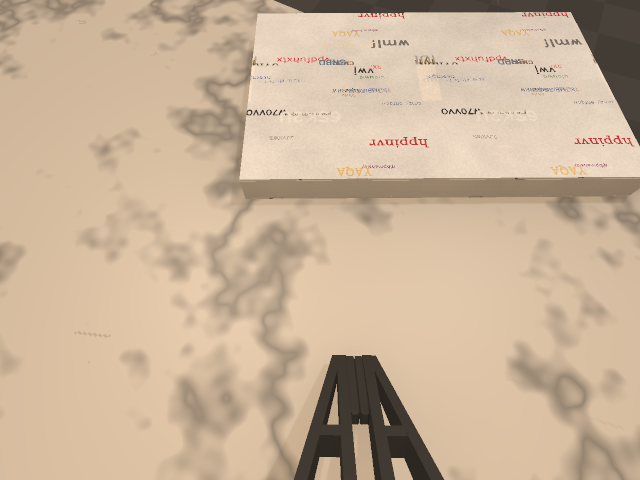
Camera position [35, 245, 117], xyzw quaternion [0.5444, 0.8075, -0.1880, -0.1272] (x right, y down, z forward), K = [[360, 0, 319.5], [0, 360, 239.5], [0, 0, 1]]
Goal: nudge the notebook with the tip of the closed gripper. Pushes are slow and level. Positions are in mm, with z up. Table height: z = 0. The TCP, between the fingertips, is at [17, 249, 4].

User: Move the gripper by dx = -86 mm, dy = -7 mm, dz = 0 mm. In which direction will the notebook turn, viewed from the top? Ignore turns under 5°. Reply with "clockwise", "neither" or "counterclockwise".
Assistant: neither
